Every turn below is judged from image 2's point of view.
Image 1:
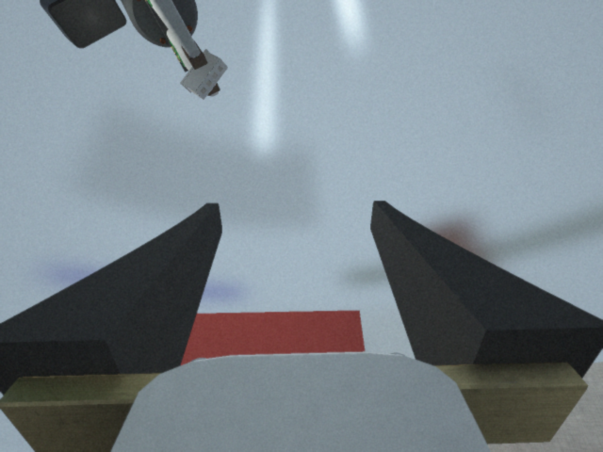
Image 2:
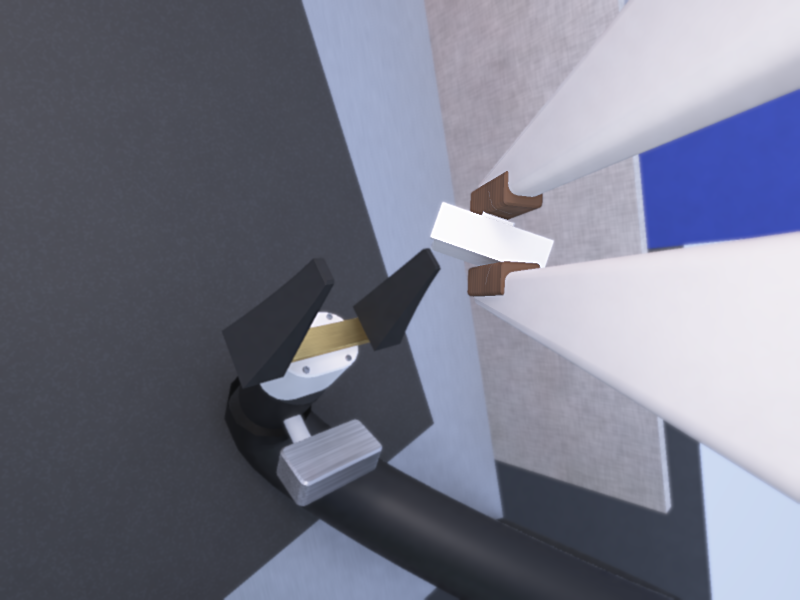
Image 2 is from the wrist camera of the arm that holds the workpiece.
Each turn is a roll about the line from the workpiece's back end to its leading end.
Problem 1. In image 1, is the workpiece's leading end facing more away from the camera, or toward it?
toward
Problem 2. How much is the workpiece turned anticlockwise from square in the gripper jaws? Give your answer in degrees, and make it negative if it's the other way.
-17.5
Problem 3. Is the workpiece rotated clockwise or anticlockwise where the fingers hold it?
clockwise
